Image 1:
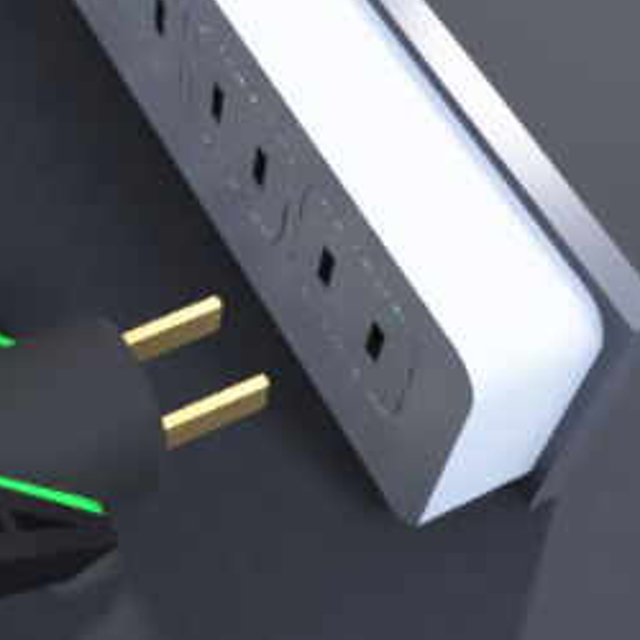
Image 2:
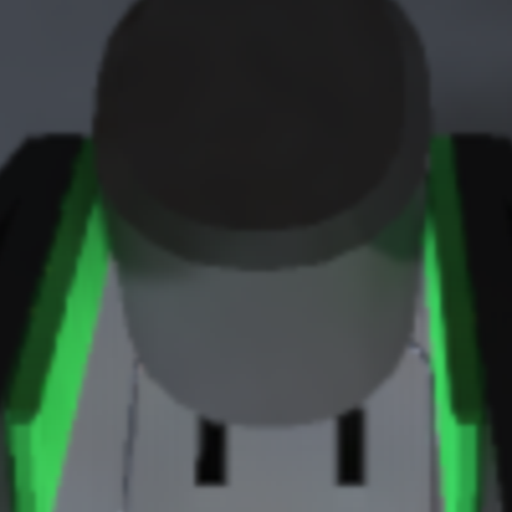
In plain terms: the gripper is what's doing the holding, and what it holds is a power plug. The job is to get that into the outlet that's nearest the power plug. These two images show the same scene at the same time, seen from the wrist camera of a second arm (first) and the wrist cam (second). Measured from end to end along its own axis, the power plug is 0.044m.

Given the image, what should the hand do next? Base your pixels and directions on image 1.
It's lined up and straight, so guide it straight in.
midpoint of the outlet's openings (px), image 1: x=350, y=304
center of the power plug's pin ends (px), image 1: x=241, y=350
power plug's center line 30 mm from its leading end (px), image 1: x=29, y=441
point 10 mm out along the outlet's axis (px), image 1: x=284, y=332
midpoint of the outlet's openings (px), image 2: x=281, y=445
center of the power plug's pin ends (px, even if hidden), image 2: x=277, y=370
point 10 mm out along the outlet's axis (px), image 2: x=278, y=401
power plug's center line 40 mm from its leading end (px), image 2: x=264, y=123
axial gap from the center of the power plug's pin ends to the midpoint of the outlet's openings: 16.3 mm
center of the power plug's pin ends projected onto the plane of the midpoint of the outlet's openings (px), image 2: x=282, y=444
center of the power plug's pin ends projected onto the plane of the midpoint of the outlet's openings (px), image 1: x=349, y=304
